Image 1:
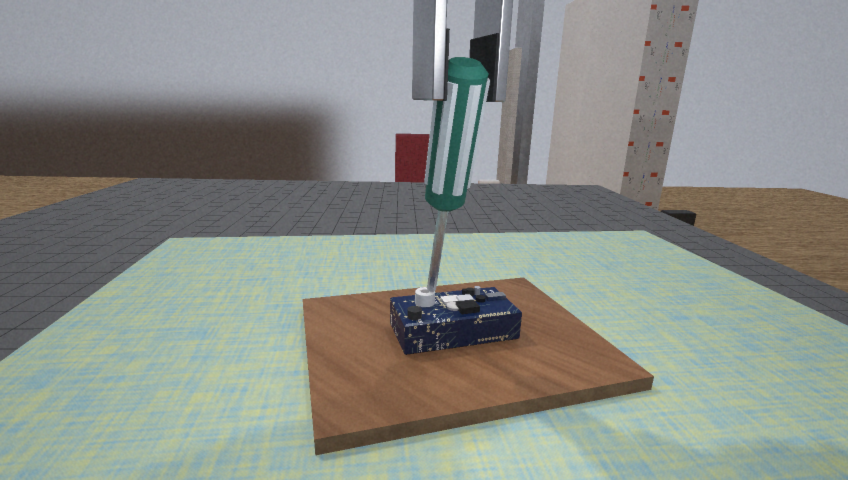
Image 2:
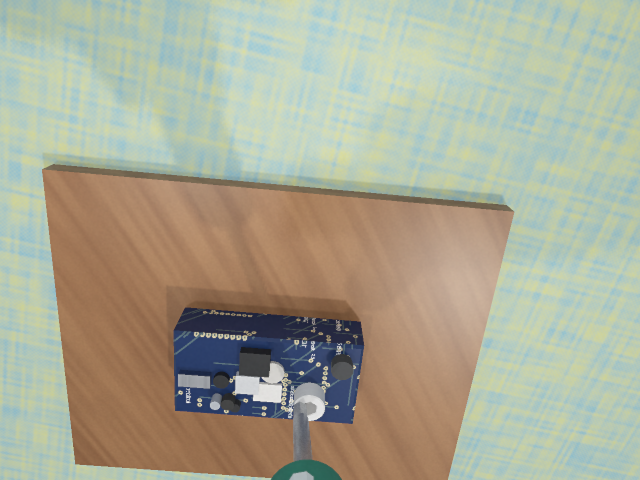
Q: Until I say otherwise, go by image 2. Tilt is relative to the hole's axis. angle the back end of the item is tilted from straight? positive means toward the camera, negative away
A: +21°
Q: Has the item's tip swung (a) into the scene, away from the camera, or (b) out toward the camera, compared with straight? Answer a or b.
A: a
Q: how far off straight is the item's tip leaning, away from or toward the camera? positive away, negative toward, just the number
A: +21°
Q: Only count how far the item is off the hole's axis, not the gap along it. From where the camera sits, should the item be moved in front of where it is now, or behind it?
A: behind
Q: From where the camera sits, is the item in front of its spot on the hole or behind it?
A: in front
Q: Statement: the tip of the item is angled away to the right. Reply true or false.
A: false
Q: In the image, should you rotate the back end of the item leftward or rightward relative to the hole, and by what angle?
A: Leftward, 3°
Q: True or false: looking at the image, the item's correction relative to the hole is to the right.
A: True
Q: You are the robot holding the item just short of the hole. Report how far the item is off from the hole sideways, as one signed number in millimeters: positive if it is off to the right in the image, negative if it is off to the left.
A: -3 mm
